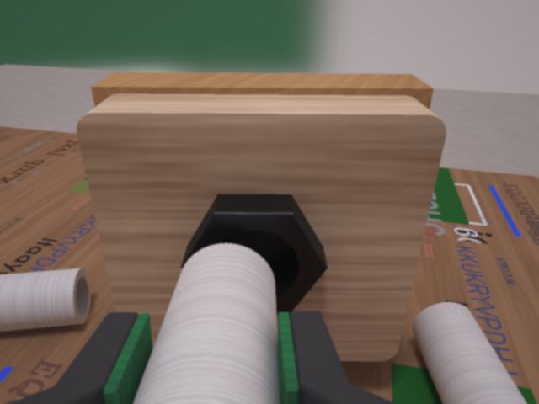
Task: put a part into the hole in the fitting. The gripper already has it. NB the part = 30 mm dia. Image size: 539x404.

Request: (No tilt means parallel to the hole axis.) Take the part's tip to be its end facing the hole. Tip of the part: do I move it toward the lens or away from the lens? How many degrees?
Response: Toward the lens, 8°

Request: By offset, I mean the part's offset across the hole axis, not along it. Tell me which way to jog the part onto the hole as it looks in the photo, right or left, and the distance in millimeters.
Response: Right, 8.2 millimeters

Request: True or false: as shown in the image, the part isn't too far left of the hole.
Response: False
